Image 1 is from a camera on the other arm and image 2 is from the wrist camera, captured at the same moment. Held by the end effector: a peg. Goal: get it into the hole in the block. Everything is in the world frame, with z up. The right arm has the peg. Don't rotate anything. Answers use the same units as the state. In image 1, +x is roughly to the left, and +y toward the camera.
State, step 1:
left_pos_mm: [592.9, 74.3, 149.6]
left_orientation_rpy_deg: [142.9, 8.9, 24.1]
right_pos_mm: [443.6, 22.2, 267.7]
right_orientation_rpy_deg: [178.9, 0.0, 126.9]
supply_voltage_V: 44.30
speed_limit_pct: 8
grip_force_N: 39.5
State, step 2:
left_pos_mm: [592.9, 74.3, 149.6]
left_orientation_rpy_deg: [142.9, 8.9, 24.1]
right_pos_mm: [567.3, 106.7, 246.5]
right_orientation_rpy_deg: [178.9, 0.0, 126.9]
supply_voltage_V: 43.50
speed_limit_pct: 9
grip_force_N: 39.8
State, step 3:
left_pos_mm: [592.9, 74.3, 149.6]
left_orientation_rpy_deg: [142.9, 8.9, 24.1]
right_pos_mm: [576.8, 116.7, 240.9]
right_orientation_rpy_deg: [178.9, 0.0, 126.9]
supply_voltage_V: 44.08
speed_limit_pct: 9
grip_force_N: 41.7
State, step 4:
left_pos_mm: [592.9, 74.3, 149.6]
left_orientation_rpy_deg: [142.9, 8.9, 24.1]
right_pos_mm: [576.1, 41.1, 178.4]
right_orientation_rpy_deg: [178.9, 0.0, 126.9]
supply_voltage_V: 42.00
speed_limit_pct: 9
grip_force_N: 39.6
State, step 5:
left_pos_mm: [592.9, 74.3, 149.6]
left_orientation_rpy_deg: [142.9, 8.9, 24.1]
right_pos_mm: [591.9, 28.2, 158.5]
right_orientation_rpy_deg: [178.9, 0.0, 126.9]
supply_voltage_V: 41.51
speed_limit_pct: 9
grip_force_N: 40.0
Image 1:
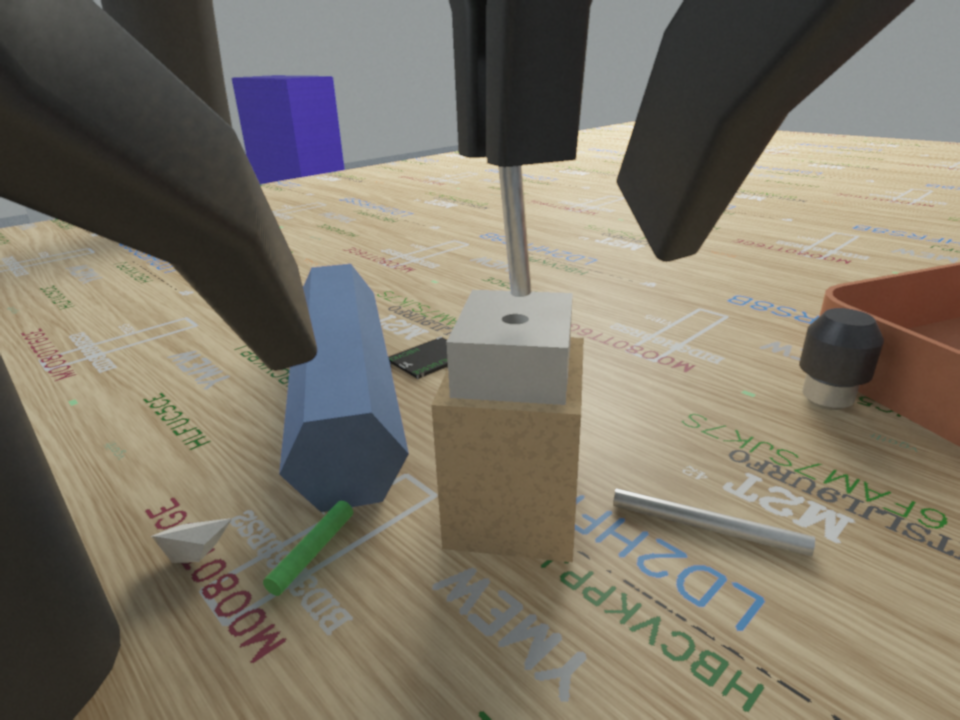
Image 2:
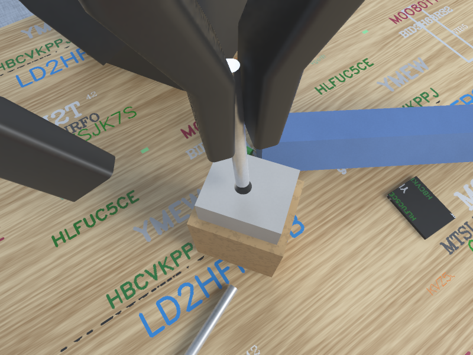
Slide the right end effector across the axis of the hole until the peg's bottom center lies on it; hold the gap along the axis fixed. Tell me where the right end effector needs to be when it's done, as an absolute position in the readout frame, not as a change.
[593.4, 28.3, 158.5]

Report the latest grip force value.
40.0 N
